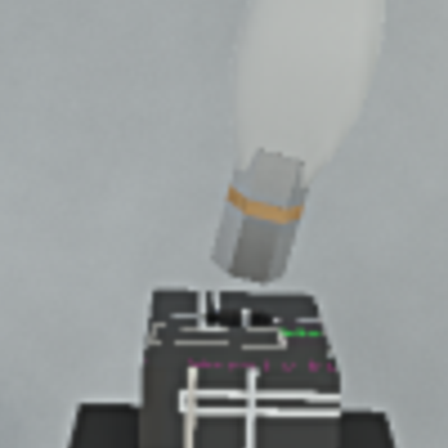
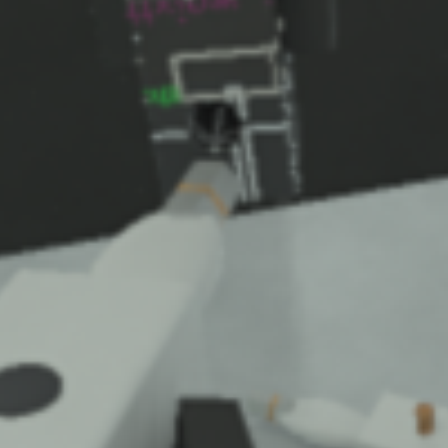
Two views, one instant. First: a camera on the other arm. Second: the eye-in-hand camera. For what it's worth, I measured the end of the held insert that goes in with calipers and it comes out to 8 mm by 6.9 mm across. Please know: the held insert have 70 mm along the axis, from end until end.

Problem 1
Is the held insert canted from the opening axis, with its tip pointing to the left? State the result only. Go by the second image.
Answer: no
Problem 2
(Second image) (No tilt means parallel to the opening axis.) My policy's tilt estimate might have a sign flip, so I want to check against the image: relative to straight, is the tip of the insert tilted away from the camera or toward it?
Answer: The tip is tilted away from the camera.
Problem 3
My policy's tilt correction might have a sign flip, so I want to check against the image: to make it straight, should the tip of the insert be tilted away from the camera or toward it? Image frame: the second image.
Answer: The tip should be tilted toward the camera.
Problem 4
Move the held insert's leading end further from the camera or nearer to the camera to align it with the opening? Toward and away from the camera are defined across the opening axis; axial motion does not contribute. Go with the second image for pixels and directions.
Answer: nearer
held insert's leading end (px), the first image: (246, 269)
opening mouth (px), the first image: (239, 317)
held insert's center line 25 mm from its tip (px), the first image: (309, 43)
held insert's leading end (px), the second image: (214, 184)
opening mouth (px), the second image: (215, 127)
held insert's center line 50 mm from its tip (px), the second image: (68, 409)
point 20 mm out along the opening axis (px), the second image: (200, 216)
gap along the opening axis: 3.7 mm
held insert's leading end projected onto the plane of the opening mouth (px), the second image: (216, 168)
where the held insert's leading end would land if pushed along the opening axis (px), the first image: (245, 303)
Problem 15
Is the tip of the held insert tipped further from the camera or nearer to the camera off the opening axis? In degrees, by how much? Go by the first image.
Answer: further, 7 degrees
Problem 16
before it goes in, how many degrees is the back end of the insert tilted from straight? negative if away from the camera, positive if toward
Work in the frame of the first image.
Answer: +7°
